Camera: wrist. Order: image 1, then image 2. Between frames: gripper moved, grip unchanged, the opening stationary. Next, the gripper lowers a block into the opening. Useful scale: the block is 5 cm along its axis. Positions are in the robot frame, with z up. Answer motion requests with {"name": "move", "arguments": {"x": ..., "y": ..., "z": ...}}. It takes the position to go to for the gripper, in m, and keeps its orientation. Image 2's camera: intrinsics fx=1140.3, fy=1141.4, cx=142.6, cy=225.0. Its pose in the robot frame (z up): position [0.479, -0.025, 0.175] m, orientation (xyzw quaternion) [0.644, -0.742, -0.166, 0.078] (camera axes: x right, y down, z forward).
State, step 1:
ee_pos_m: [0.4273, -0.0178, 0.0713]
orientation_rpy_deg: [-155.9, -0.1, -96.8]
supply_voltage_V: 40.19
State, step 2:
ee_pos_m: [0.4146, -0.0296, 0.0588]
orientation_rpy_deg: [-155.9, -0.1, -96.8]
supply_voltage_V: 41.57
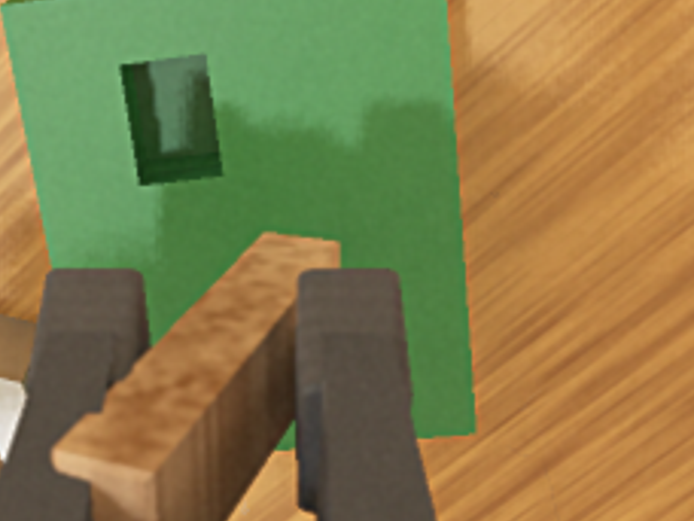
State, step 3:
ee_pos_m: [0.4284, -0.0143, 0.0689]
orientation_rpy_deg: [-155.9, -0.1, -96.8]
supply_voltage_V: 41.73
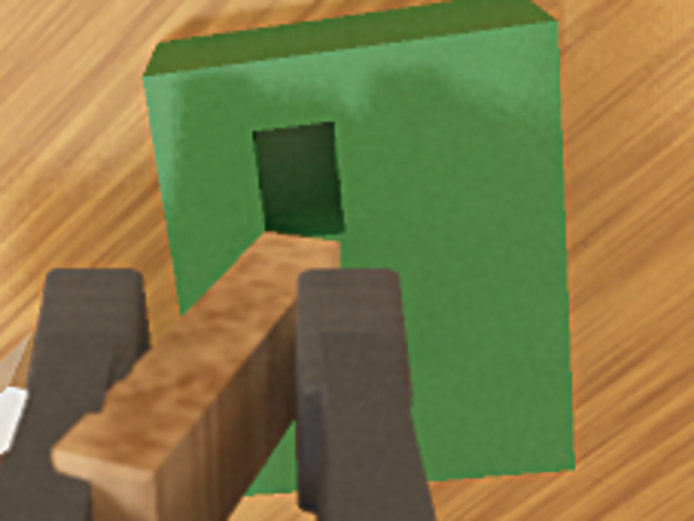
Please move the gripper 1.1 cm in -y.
{"name": "move", "arguments": {"x": 0.4284, "y": -0.0253, "z": 0.0689}}

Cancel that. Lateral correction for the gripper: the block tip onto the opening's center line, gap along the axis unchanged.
{"name": "move", "arguments": {"x": 0.4318, "y": -0.0151, "z": 0.0689}}

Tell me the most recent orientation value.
[-155.9, -0.1, -96.8]

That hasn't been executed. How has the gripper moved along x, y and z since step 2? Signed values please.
[0.0138, 0.0153, 0.0101]
